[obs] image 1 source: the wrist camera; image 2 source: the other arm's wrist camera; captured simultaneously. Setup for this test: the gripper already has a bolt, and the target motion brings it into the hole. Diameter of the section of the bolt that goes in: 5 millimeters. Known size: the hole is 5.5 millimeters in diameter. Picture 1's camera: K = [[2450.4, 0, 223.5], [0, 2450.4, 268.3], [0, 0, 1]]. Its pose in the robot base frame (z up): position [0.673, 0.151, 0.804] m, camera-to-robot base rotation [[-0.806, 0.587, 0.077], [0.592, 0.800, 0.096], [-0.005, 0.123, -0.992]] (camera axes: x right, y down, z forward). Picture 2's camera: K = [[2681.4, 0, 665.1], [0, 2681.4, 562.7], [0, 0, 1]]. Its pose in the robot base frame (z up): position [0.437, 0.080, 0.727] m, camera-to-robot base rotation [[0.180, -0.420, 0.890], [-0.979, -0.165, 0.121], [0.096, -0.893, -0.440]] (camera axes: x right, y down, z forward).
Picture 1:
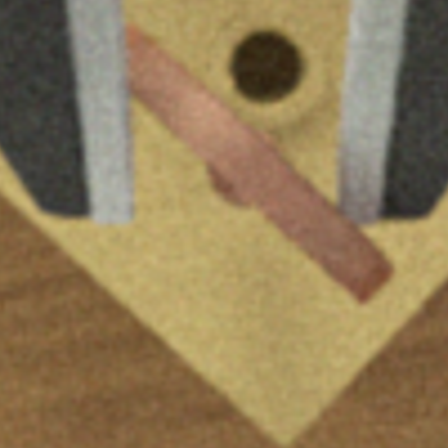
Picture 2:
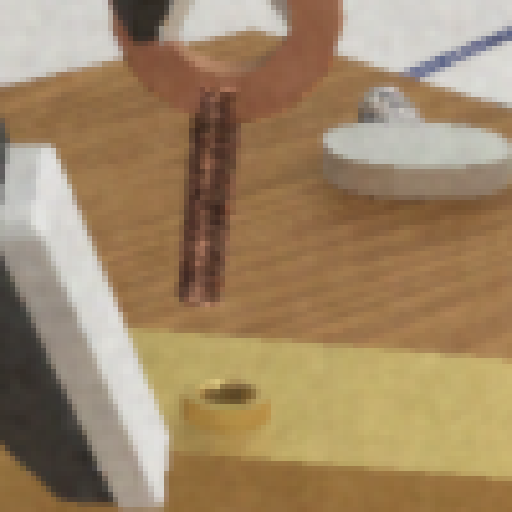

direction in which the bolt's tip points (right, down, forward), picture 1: [0.01, -0.02, 1.00]
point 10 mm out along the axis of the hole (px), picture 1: [267, 74]

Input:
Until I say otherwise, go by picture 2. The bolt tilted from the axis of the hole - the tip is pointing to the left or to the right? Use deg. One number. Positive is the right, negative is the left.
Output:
-4

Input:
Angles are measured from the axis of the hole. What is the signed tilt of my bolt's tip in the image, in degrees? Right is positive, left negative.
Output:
-4°

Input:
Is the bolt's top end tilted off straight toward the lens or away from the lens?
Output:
Toward the lens, 5 degrees.

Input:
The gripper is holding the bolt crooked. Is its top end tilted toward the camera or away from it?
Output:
toward
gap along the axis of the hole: 7.3 mm
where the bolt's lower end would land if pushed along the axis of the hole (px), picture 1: [244, 166]

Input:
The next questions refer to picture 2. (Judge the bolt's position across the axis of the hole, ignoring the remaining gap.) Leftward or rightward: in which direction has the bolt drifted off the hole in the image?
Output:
Leftward
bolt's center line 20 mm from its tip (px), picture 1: [244, 167]
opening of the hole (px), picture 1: [266, 68]
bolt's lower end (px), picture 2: [200, 298]
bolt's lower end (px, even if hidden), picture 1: [244, 174]

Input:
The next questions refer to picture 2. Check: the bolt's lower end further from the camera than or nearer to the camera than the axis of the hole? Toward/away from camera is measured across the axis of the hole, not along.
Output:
further
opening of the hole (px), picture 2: [227, 392]
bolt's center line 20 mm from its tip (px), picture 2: [217, 113]
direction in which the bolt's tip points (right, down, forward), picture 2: [-0.17, 0.85, 0.50]
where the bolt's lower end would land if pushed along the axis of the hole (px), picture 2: [198, 364]
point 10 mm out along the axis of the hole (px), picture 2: [229, 299]
